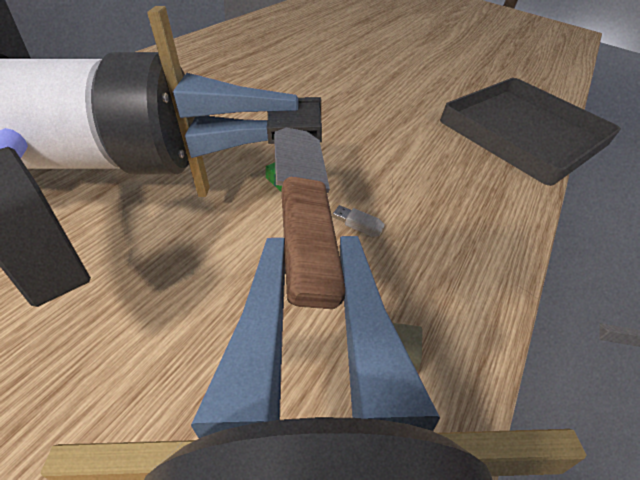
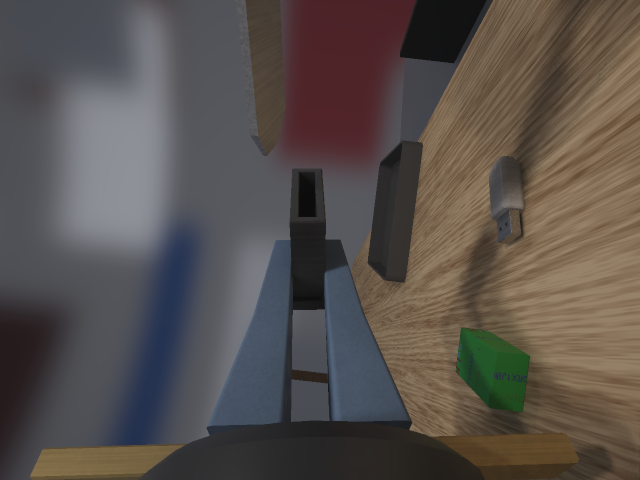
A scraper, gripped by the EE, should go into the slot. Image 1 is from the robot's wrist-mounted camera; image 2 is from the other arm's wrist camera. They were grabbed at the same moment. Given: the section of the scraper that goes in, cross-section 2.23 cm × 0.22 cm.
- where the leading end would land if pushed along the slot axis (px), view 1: (295, 118)

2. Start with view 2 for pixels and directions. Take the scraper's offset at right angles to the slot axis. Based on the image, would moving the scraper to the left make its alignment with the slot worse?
Yes

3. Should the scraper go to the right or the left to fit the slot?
It should go to the right.

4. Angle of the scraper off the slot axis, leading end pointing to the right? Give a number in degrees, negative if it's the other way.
0.0

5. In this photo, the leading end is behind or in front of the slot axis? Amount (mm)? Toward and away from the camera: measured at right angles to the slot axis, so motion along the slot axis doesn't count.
1.6 mm behind
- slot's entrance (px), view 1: (294, 135)
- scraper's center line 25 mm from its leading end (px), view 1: (299, 155)
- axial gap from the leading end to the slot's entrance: 14.0 mm
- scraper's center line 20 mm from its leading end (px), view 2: (265, 73)

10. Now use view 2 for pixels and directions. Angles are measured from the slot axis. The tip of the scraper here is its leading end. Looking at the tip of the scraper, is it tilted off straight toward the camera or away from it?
Toward

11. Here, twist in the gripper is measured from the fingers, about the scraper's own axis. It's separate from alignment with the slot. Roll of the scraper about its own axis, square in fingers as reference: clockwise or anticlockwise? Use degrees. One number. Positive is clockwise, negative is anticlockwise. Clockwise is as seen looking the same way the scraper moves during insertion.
+15.1
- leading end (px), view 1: (296, 130)
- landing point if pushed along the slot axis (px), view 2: (274, 190)

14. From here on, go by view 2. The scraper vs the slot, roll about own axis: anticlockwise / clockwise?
clockwise

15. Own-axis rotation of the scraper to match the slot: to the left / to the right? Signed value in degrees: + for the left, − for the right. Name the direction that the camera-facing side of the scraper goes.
-15.1
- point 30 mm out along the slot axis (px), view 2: (306, 92)
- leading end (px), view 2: (271, 148)
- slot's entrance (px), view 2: (307, 192)
